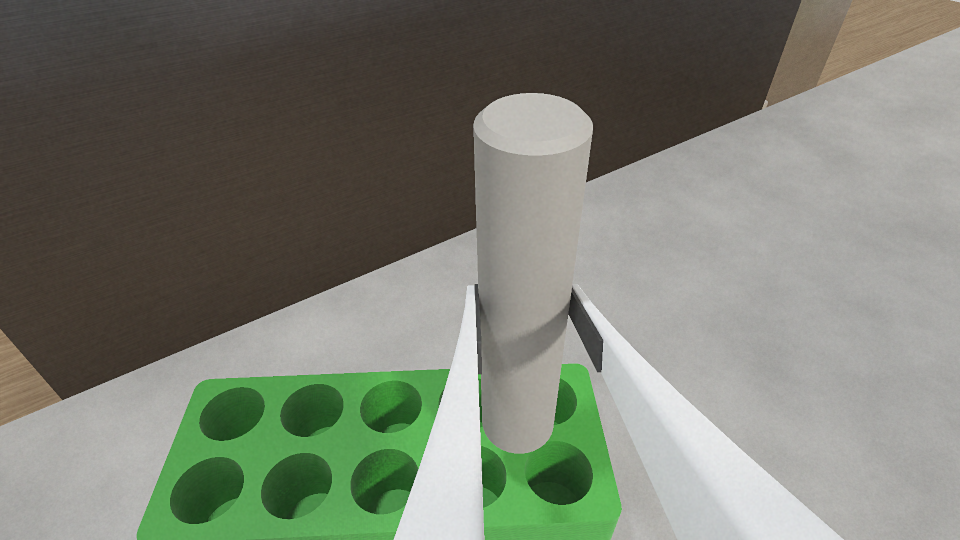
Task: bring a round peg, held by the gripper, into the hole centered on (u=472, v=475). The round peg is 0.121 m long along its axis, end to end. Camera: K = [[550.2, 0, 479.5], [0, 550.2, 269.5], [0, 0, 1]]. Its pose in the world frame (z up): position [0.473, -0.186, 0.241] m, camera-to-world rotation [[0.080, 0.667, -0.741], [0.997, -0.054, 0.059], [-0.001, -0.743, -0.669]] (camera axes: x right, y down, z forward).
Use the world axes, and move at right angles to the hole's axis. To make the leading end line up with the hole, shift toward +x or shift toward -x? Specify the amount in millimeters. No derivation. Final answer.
3.4 mm +x
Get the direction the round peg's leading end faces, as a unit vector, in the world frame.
[-0.01, 0.02, -1.00]
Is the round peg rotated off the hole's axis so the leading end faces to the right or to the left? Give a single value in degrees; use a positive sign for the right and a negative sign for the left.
1
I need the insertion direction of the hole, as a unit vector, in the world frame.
[0.00, 0.00, -1.00]
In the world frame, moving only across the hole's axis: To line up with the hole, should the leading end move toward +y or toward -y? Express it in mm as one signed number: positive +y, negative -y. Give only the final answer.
-17.0
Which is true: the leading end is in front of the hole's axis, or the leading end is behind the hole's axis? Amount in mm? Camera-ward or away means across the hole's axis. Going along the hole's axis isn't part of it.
5.5 mm behind
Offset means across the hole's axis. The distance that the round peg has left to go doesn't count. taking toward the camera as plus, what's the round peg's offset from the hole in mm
-5.5 mm
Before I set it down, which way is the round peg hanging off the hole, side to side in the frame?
Right
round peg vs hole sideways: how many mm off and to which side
16.5 mm, right
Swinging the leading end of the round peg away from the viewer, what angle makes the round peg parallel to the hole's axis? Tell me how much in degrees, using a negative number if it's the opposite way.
-1
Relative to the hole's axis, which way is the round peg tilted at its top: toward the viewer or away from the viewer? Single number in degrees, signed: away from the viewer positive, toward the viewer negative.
-1
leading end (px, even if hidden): [517, 423]
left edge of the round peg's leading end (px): [487, 422]
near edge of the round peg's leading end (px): [517, 451]
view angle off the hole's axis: 28 deg
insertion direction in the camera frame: [0.00, 0.74, 0.67]
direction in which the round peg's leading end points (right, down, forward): [0.02, 0.73, 0.68]
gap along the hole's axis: 29.3 mm
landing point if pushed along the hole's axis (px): [514, 464]
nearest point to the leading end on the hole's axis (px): [471, 435]
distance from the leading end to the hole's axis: 17.4 mm
